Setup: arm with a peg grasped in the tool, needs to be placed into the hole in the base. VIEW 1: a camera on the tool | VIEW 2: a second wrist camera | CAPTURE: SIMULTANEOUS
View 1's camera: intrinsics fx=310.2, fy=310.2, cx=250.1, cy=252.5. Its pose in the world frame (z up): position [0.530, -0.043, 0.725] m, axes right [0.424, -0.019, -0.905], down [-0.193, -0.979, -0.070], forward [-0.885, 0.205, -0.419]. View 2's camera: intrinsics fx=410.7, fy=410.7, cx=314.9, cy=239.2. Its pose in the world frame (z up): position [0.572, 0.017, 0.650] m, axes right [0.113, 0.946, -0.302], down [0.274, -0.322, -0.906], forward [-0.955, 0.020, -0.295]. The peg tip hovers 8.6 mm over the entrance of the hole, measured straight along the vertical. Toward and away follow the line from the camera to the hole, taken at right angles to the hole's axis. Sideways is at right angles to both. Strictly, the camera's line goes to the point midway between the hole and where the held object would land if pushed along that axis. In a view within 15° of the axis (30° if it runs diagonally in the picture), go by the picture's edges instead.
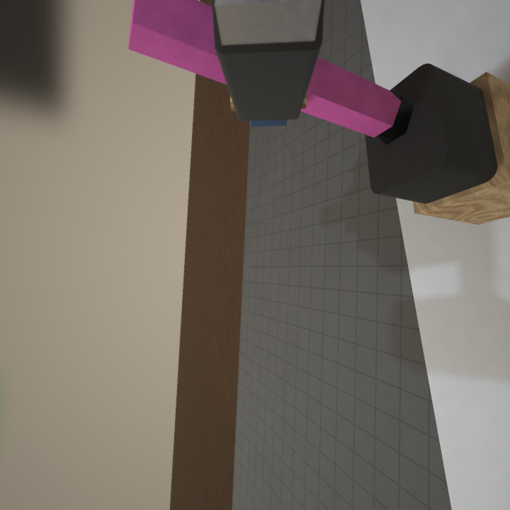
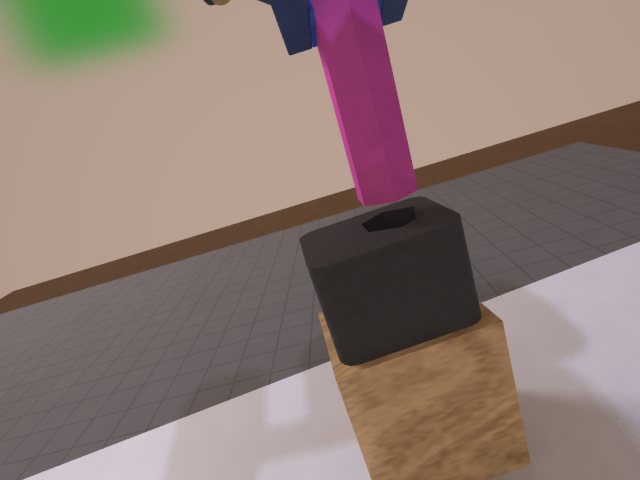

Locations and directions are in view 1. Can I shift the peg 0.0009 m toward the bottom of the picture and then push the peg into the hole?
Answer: No. Tilt the peg's back end 2° toward the bottom of the picture, pivoting on its tip. Then make that move, and push it straight in.
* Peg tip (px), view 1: [381, 114]
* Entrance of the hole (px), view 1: [393, 121]
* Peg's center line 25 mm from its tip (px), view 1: [339, 97]
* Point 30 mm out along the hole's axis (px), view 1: [343, 103]
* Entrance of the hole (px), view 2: [391, 218]
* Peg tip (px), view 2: [387, 194]
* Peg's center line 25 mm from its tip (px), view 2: [368, 118]
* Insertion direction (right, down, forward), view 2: [0.30, 0.91, 0.30]
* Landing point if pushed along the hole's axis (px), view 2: [393, 219]
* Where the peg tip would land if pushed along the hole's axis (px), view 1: [394, 119]
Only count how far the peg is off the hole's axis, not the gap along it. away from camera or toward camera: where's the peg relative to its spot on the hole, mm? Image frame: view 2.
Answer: toward camera, 0.9 mm
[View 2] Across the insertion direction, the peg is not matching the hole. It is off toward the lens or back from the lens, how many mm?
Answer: Toward the lens, 0.9 mm.
